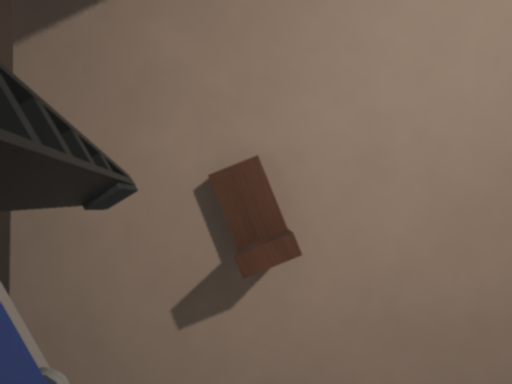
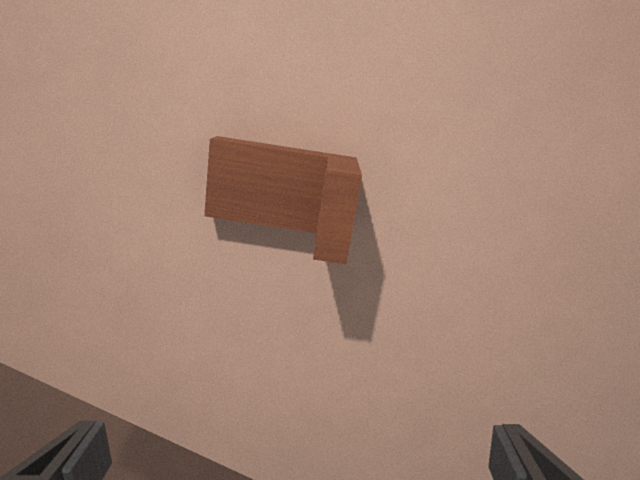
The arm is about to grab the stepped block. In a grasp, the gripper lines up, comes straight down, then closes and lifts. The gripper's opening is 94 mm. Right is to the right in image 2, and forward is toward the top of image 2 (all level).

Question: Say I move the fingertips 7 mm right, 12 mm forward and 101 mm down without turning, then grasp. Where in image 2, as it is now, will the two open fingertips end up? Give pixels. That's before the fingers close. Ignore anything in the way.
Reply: (225, 255) and (436, 254)

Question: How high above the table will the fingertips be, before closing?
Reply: 58 mm

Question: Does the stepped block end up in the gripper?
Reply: No

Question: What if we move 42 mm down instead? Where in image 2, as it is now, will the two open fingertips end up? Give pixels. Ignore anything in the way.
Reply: (167, 351) and (449, 352)

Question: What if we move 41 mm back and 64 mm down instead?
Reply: (196, 409) and (427, 411)

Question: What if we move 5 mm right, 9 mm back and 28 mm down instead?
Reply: (170, 398) and (472, 400)
